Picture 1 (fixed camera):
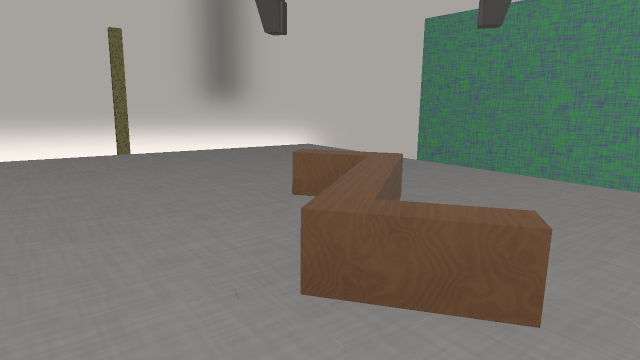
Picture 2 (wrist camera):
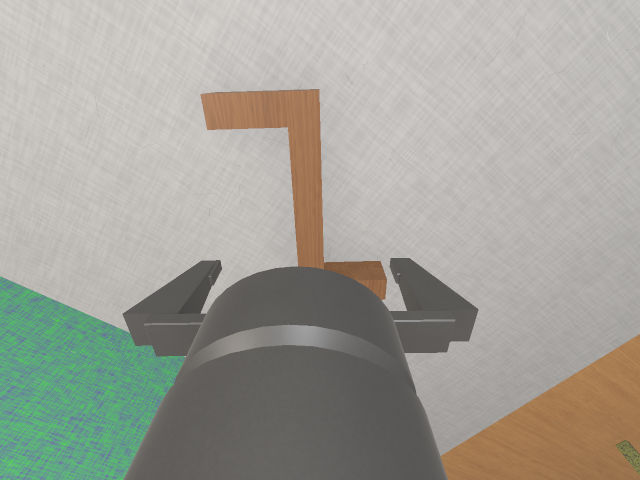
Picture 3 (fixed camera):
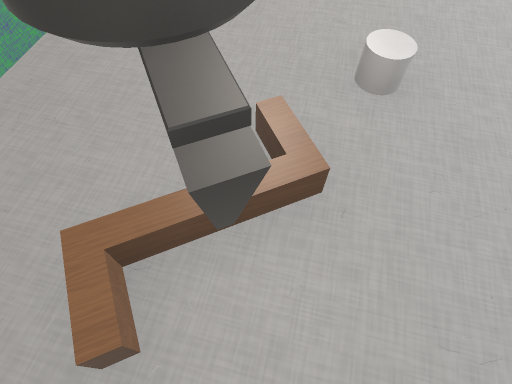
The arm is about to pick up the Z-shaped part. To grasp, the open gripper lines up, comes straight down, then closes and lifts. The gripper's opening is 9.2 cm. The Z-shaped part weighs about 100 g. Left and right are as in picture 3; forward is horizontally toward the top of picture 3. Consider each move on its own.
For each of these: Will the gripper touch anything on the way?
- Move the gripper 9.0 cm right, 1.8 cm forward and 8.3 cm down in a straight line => Yes.
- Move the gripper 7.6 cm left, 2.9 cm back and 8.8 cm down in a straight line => Yes.
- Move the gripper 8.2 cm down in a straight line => No.
